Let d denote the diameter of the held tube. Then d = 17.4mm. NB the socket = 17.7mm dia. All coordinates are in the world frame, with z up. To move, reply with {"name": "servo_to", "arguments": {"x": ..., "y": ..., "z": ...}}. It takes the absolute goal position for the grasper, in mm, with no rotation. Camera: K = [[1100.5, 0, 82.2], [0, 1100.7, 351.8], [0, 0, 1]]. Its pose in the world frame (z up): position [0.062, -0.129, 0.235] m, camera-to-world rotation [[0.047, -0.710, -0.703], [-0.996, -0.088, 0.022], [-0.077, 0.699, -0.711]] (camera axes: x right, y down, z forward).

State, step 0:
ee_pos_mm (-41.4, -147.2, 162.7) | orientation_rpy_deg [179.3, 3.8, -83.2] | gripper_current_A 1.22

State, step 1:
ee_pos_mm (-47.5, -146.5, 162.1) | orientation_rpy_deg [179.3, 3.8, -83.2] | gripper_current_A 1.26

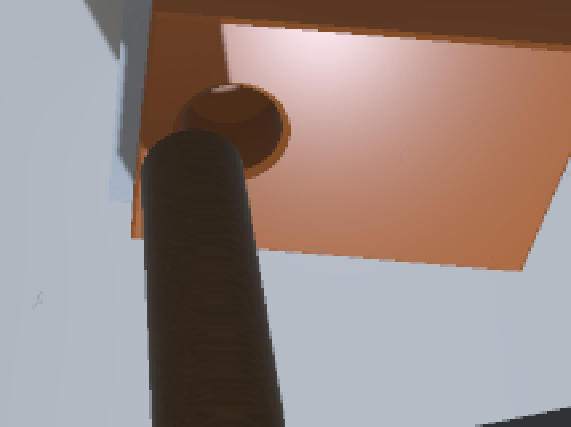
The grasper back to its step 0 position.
{"name": "servo_to", "arguments": {"x": -41.4, "y": -147.2, "z": 162.7}}

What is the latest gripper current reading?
1.26 A

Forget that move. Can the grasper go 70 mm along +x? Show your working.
Now at (-47.5, -146.5, 162.1)
Move by (70.0, 0.0, 0.0)
x: -47.5 + 70.0 = 22.5
y: -146.5 + 0.0 = -146.5
z: 162.1 + 0.0 = 162.1
Final answer: {"name": "servo_to", "arguments": {"x": 22.5, "y": -146.5, "z": 162.1}}
